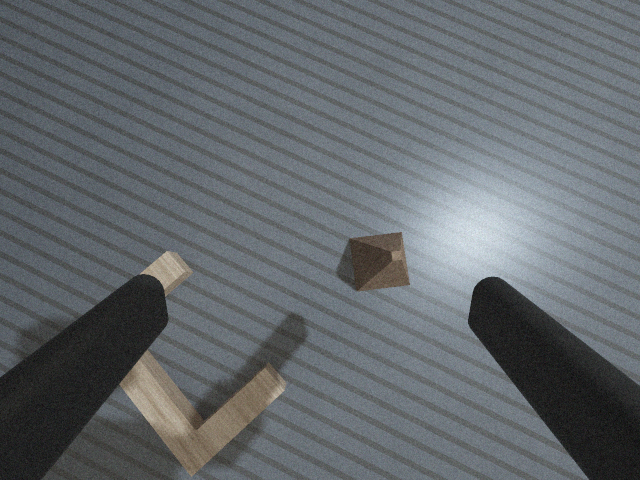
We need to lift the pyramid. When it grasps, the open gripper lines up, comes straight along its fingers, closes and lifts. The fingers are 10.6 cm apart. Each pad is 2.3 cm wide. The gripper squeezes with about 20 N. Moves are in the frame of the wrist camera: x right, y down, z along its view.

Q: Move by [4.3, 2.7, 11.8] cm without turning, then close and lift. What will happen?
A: The fingers miss it, and close on air.

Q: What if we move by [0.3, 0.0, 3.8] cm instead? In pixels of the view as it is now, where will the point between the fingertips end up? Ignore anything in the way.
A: [325, 286]

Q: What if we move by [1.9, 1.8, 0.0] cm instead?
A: [371, 352]

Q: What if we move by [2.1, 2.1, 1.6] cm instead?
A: [371, 346]

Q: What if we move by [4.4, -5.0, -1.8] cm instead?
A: [466, 147]

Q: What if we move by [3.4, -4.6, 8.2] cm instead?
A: [376, 200]

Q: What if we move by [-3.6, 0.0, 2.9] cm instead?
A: [238, 289]

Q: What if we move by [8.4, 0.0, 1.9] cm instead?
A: [522, 293]

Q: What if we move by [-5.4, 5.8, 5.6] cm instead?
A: [217, 392]
